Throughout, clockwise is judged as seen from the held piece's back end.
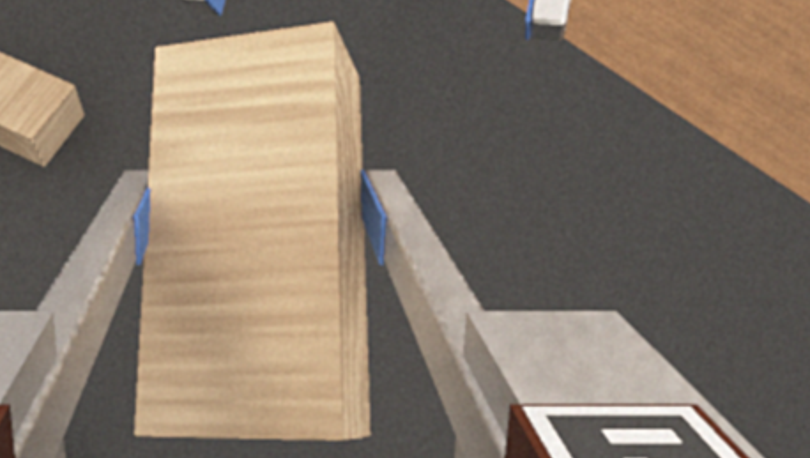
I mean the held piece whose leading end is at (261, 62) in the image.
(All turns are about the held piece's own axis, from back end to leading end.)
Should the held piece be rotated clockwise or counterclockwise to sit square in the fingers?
Clockwise
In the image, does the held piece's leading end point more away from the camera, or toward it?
Away
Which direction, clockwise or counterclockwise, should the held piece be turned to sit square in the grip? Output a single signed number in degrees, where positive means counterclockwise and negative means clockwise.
-18
